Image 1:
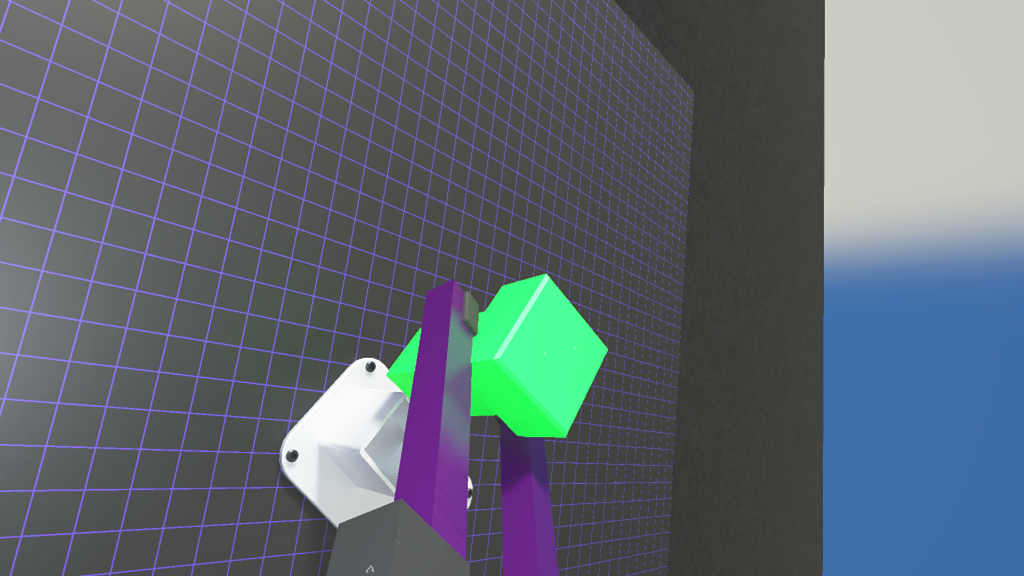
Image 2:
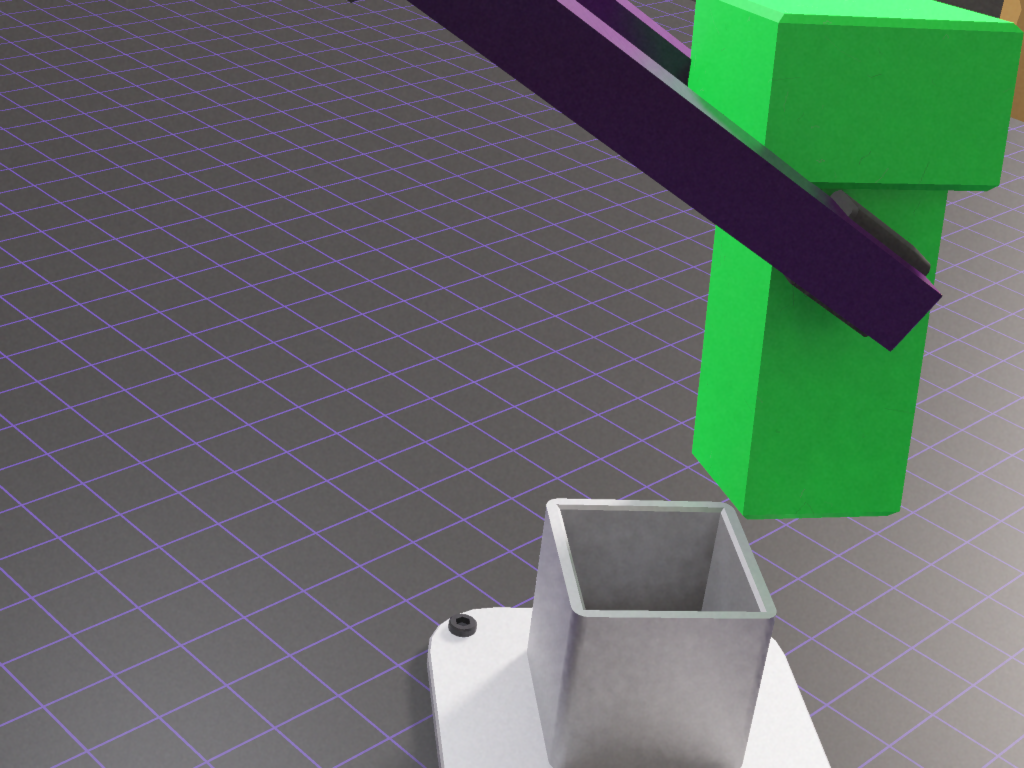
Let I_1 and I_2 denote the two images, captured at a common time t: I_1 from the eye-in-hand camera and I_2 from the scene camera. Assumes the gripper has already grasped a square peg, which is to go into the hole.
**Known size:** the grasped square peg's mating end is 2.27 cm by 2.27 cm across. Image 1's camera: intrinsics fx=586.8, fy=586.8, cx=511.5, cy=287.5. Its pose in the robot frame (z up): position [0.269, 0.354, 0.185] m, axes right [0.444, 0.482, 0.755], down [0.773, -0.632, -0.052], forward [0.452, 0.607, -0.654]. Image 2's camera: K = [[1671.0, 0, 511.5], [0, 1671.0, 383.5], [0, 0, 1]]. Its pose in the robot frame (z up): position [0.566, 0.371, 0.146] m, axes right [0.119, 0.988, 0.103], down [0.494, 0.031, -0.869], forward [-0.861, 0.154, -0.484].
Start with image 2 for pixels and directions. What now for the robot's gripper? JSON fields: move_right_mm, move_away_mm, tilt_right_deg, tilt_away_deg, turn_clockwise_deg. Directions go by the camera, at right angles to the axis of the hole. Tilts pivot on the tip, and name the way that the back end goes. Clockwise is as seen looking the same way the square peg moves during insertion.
{"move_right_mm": -16.1, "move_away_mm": -20.6, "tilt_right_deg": 4, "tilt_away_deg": -9, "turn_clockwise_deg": 4}
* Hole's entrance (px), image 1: [404, 445]
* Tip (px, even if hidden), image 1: [423, 371]
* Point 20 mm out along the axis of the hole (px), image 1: [443, 453]
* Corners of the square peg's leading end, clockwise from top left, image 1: [420, 332], [456, 368], [426, 412], [388, 375]
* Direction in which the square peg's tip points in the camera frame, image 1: [-0.66, 0.18, 0.73]
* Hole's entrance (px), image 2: [657, 556]
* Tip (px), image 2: [791, 488]
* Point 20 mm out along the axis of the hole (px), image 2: [680, 427]
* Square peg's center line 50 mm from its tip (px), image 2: [835, 139]
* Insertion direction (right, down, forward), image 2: [-0.10, 0.87, 0.48]
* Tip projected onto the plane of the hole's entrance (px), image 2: [788, 500]
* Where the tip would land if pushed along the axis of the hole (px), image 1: [419, 371]
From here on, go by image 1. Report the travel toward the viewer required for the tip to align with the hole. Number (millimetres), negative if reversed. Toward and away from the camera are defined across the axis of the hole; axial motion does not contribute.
1.8
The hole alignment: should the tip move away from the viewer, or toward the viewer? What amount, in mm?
Toward, 1.8 mm
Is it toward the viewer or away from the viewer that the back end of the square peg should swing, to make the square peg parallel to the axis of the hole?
Away
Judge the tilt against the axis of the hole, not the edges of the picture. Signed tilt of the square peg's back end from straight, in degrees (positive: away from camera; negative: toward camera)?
-9°
